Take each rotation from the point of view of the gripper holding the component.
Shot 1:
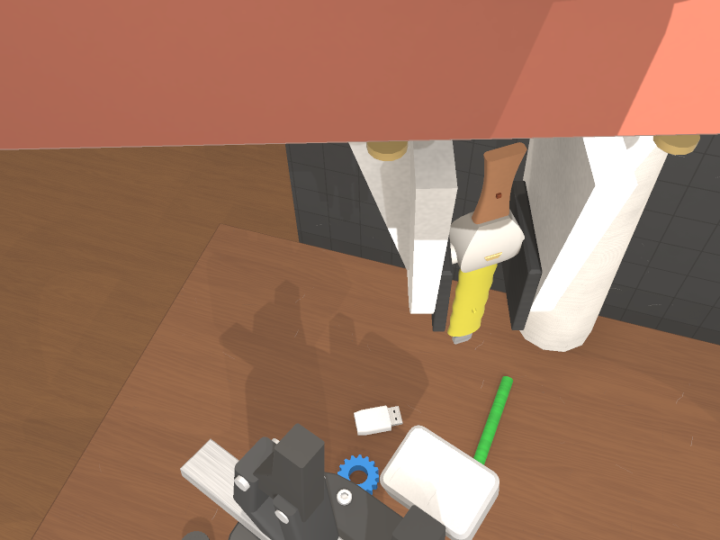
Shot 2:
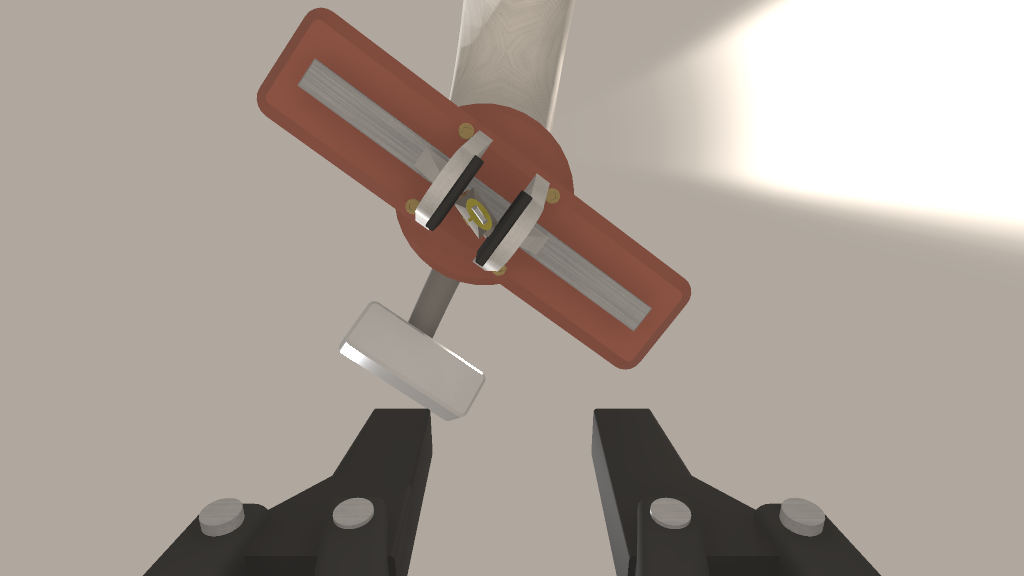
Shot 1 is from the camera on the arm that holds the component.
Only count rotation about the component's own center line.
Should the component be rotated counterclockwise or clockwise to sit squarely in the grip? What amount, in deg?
18° clockwise

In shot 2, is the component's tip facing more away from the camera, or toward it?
toward

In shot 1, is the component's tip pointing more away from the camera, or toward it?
away

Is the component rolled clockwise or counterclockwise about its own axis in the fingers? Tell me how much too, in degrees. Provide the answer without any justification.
18° counterclockwise
